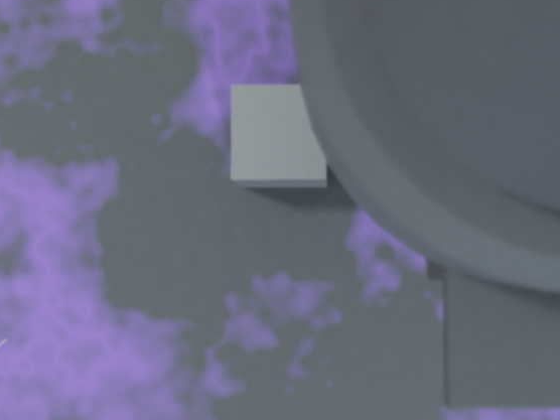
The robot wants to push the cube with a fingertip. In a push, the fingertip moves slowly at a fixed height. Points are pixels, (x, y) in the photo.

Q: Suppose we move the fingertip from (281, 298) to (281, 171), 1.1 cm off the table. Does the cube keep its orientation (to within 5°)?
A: Yes
